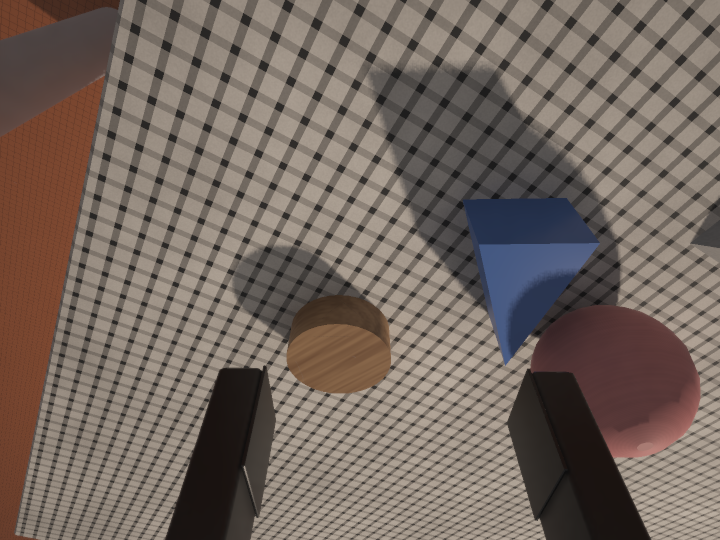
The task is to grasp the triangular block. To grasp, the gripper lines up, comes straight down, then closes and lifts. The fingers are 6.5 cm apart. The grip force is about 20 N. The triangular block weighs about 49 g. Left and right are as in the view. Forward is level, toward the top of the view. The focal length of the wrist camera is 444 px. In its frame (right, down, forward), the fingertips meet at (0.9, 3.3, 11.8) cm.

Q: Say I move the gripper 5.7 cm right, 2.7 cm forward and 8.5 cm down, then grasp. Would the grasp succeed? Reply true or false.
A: false

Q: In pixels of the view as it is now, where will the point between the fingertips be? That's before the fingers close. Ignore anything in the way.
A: (534, 165)

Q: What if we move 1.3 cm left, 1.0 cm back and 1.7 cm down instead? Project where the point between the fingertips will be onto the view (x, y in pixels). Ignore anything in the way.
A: (348, 369)

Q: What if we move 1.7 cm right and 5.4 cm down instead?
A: (432, 271)

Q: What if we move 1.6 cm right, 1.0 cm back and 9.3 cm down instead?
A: (417, 233)

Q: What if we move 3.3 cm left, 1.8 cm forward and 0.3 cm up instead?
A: (258, 359)
